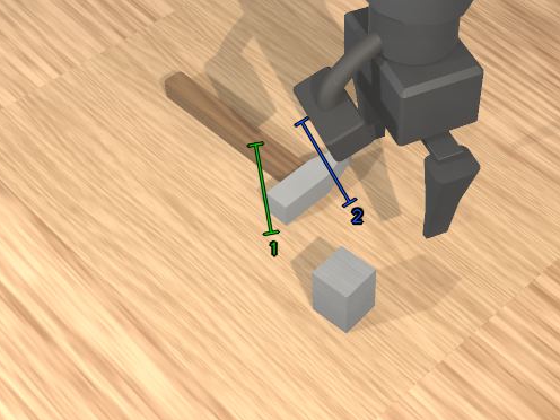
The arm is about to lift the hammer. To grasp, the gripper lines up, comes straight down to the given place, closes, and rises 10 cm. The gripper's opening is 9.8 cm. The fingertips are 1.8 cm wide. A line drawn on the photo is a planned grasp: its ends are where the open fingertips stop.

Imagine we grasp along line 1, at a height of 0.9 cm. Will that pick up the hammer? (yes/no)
no
